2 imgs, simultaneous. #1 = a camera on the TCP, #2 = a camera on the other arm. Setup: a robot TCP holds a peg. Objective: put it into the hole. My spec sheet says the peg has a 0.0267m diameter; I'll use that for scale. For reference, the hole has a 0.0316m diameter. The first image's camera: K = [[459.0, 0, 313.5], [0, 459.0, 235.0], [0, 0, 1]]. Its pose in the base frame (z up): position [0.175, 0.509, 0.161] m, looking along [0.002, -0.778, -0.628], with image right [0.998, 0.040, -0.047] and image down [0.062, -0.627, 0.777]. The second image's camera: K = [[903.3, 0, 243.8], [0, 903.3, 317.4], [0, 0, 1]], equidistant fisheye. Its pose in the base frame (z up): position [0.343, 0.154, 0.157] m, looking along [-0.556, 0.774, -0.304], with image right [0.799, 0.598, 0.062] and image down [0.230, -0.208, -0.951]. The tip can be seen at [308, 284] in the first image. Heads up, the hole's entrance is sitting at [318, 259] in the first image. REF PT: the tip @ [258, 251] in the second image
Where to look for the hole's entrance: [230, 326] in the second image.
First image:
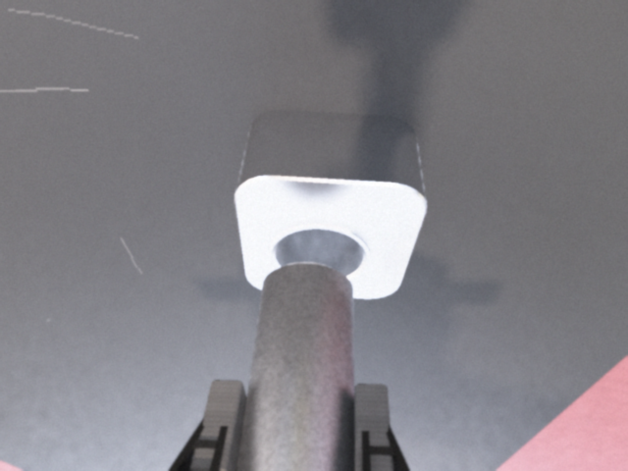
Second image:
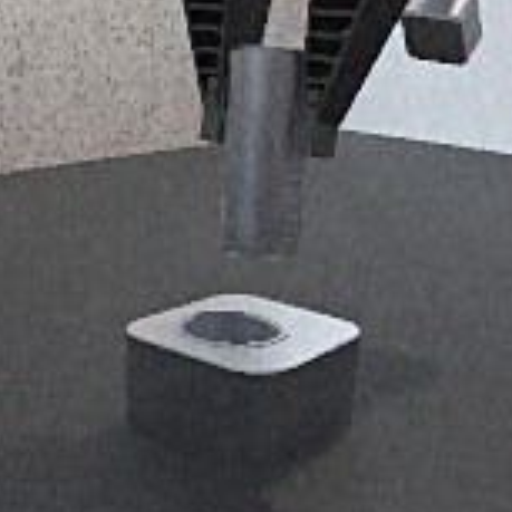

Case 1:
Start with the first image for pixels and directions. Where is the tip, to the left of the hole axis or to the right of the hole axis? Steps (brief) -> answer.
Tip at [308, 284], hole at [318, 259]
Gap along the axis ≈ 21.8 mm
Pushed straight in, it lands at [311, 227]
Its miss has a component of 8.8 px to the left
Scale that way ≈ 2.94 px/mm
Offset = 8.8 / 2.94 = 3.0 mm
So: left

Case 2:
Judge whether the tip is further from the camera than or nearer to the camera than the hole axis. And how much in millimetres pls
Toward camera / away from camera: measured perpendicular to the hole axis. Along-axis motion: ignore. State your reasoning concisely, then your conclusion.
The first image: tip at [308, 284], hole at [318, 259]
The second image: tip at [258, 251], hole at [230, 326]
Let g be the gap along the axis, d the offset away from the first image's camera, and s the offset to the right in the first image
s ≈ -3.0 mm
In the first image it looks 7.5 mm out along the axis: 0.81 g + 0.59 d + 0.01 s = 7.5
In the second image it looks 25.6 mm out along the axis: 0.95 g - 0.25 d - 0.18 s = 25.6
Solving: g = 21.8 mm, d = -17.2 mm
So: nearer, 17.2 mm

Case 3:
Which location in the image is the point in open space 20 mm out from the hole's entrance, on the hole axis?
[316, 308]

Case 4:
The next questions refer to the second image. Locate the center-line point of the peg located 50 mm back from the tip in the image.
[268, 101]

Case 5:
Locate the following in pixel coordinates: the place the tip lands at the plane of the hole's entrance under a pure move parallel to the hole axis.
[254, 313]

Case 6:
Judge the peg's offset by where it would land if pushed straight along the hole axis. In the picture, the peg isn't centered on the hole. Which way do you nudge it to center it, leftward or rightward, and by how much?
Leftward, 7.5 mm

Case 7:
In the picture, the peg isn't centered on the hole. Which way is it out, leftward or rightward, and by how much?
Rightward, 7.5 mm

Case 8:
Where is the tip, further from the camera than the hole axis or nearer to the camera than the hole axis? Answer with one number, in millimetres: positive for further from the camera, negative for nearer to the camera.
15.8

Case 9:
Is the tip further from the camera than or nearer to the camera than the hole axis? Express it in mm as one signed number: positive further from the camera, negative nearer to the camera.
15.8

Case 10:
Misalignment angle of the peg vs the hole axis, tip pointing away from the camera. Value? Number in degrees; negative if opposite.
0
